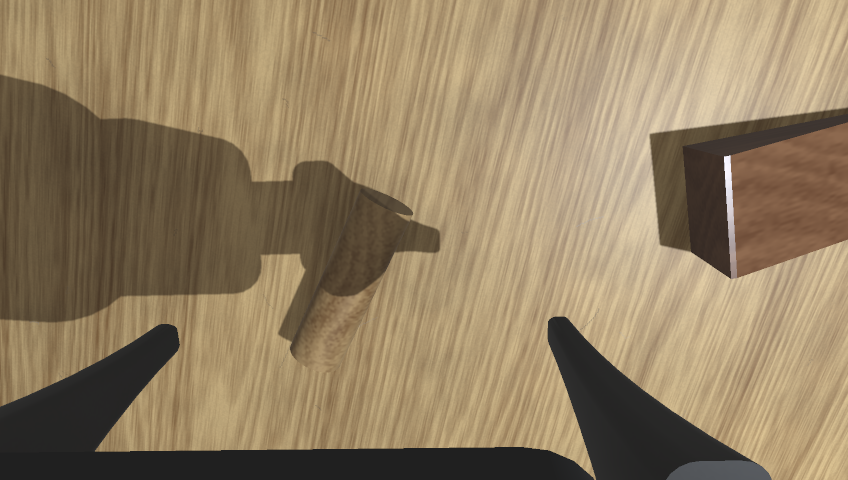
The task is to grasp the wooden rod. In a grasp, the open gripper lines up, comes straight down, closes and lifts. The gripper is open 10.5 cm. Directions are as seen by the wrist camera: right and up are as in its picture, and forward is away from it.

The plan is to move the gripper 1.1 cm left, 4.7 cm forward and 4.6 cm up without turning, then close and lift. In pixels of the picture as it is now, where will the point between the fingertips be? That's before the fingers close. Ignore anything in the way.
(345, 185)

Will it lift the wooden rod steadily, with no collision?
No.

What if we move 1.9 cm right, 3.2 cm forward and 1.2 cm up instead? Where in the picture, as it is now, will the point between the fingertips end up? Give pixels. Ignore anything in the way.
(426, 282)

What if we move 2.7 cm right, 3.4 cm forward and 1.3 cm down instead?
(449, 353)

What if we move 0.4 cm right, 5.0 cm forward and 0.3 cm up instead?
(386, 302)

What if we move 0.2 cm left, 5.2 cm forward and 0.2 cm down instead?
(372, 315)

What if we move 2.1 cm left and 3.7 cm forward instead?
(313, 315)

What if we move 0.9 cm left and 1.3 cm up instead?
(328, 288)

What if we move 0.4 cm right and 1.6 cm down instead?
(373, 391)
